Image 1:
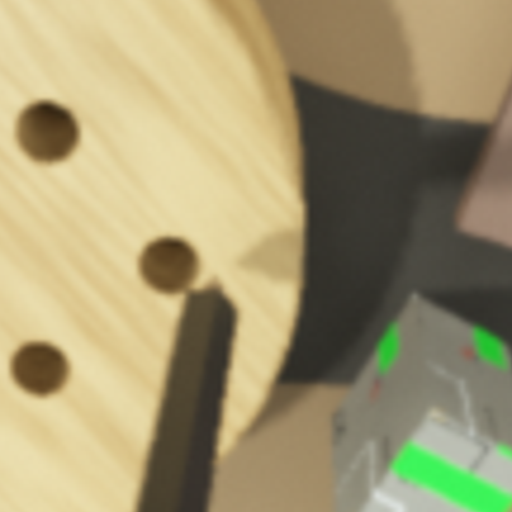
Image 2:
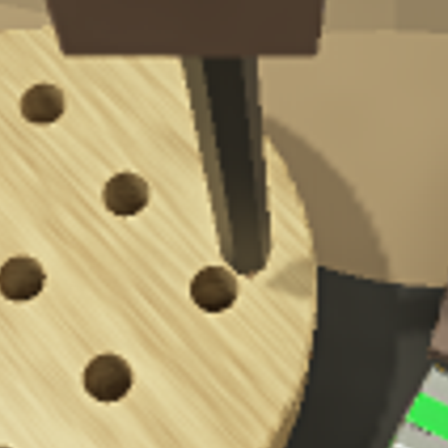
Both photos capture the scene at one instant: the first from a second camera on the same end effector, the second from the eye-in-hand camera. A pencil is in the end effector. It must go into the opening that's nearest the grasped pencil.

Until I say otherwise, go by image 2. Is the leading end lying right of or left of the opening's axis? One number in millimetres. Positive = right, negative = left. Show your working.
Leading end at [250, 277], opening at [214, 289]
Gap along the axis ≈ 5.1 mm
Pushed straight in, it lands at [250, 287]
Its miss has a component of 36.5 px right
Scale that way ≈ 5.47 px/mm
Offset = 36.5 / 5.47 = 6.7 mm
Answer: 6.7
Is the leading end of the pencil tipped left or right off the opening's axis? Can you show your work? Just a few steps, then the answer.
Leading end at [250, 277]
50 mm back along its center line: [232, 154]
If it were straight, that would be at [247, 154]
The difference has a component of 14.5 px left
At about 7.37 px/mm, that's 14.5 / 7.37 = 2.0 mm
Its tail end leans asin(2.0 / 50) = 2° that way, so its leading end points right
Answer: right
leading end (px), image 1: [215, 278]
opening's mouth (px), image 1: [169, 266]
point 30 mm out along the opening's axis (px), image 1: [156, 354]
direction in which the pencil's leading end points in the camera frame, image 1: [0.06, -0.49, 0.87]
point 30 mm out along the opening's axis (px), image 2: [206, 227]
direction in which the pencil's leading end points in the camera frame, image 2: [0.06, 0.28, 0.96]
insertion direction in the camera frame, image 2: [0.02, 0.28, 0.96]
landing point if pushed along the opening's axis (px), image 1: [216, 265]
